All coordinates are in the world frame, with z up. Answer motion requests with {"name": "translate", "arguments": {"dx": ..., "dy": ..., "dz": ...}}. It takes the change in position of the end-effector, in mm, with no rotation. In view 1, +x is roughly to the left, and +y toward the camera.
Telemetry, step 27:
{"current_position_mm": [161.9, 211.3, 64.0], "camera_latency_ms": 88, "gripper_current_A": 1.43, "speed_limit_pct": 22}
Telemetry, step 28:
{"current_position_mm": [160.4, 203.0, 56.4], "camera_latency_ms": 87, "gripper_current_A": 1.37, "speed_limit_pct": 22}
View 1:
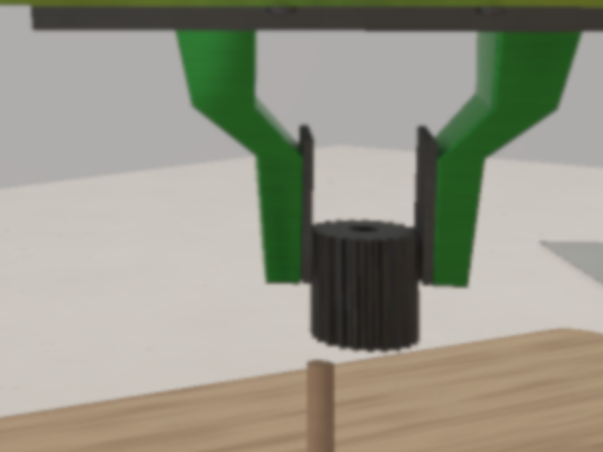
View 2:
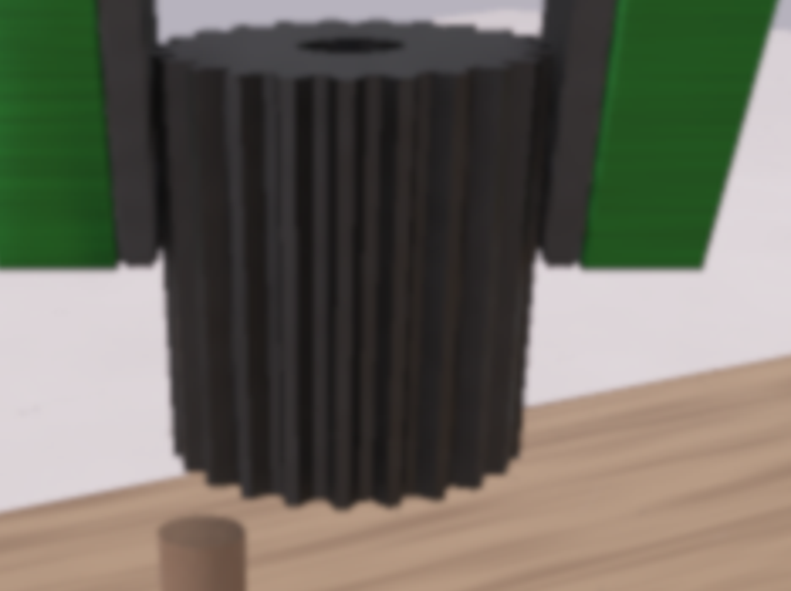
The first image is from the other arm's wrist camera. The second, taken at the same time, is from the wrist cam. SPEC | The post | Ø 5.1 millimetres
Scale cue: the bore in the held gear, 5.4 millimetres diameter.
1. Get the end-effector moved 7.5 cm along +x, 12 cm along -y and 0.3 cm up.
{"name": "translate", "arguments": {"dx": 75.0, "dy": -120.0, "dz": 3.0}}
